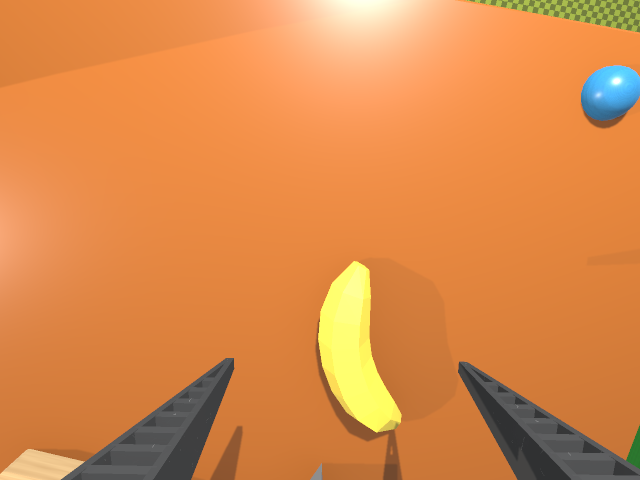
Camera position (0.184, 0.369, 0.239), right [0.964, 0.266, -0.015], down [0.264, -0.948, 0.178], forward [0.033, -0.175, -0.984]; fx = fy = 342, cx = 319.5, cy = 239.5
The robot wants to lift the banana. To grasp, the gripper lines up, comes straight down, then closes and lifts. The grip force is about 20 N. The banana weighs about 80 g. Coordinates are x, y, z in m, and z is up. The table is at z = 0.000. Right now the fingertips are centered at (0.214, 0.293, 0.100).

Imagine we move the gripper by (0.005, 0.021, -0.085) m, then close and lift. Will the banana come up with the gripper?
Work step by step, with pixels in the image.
Open fingertips: (280, 271) and (426, 272)
Their height above the table: 0.015 m
Way in: clear.
The fingers overlap it by 0.001 m from their tips.
They meet a corner or a slope.
That's too steep for friction to hold.
Answer: No

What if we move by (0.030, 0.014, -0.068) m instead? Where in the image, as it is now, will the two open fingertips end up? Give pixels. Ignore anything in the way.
(312, 298) and (469, 300)

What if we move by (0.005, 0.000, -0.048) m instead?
(263, 321) and (433, 323)
